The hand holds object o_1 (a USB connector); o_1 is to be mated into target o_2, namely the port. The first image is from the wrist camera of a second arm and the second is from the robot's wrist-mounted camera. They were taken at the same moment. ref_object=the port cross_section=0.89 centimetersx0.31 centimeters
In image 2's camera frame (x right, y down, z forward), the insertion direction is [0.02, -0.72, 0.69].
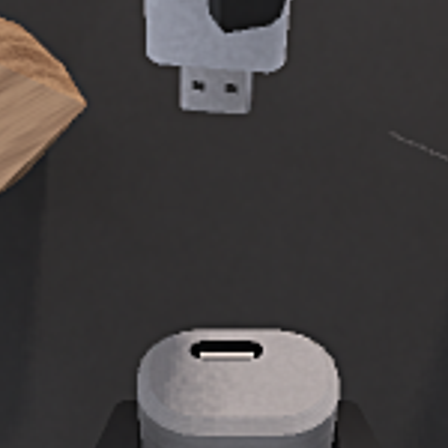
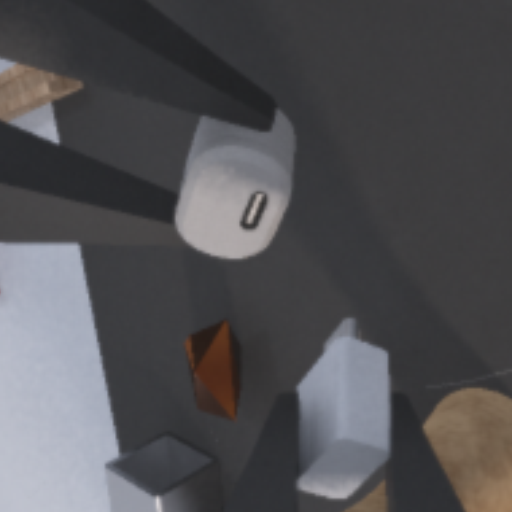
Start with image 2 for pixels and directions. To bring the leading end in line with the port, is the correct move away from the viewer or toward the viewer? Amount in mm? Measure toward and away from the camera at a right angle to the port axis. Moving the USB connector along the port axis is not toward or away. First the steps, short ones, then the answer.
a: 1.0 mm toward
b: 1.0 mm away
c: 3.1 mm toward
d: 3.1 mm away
Image 2: leading end at (341, 333), port at (254, 211)
Image 1: leading end at (214, 108), port at (226, 349)
Let g be the gap along the axis, d the offset away from image 2's camera, and s the offset to the right in image 2
s ≈ 15.1 mm
In image 2 it looks 16.6 mm out along the axis: 0.63 g + 0.77 d - 0.06 s = 16.6
In image 1 it looks -1.9 mm across the axis (right is positive): 0.95 d - 0.32 s = -1.9
Solving: g = 24.0 mm, d = 3.1 mm
Answer: c

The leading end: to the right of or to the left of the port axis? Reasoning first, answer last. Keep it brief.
Leading end at (341, 333), port at (254, 211)
Gap along the axis ≈ 23.9 mm
Pushed straight in, it lands at (342, 231)
Its miss has a component of 88.9 px to the right
Scale that way ≈ 5.88 px/mm
Offset = 88.9 / 5.88 = 15.1 mm
Answer: right

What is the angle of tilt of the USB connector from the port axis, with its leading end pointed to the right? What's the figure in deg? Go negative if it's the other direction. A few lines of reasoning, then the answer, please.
Leading end at (341, 333)
20 mm back along its center line: (341, 443)
If it were straight, that would be at (341, 440)
The difference has a component of 0.6 px to the right
At about 7.3 px/mm, that's 0.6 / 7.3 = 0.1 mm
Its rear end leans asin(0.1 / 20) = 0° that way
Answer: 0

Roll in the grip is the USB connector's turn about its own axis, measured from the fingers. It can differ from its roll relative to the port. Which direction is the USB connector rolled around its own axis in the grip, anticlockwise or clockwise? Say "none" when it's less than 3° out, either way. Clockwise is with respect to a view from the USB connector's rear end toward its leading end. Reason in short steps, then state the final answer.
Across its leading end, its midline runs from (334, 330) to (348, 335)
Square in the fingers, that would run from (333, 333) to (349, 333)
So it's rolled about 26° clockwise
Answer: clockwise

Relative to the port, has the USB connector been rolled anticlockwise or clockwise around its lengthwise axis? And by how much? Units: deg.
clockwise, 6°
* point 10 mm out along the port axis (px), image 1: (227, 288)
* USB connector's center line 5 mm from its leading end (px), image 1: (216, 67)
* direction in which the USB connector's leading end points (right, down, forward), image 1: [-0.03, 0.71, 0.71]
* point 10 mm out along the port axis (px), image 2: (249, 251)
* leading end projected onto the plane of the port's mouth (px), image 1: (213, 267)

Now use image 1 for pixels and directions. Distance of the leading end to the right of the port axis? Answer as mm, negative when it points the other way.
-1.7
